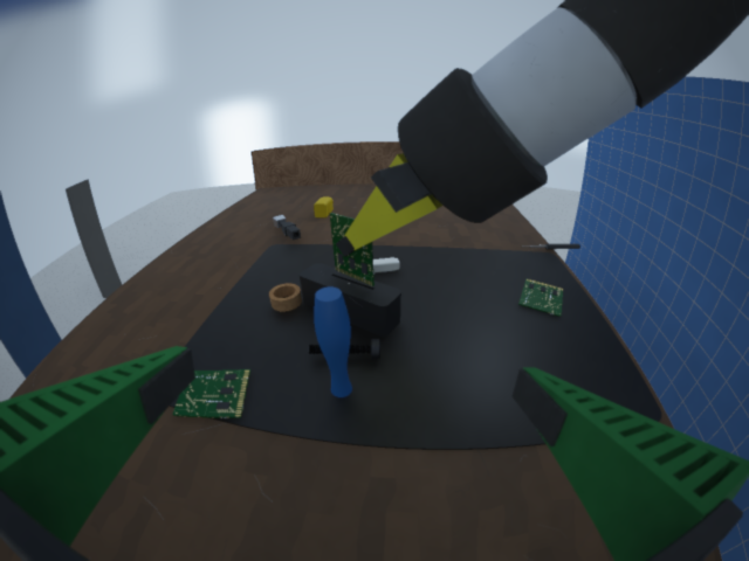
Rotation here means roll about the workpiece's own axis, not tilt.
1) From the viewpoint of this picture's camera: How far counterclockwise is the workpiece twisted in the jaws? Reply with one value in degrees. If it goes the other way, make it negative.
-6
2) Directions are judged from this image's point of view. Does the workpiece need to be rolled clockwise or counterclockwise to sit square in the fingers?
Counterclockwise
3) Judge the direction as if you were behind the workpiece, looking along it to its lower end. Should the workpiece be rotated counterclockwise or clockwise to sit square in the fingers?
Counterclockwise
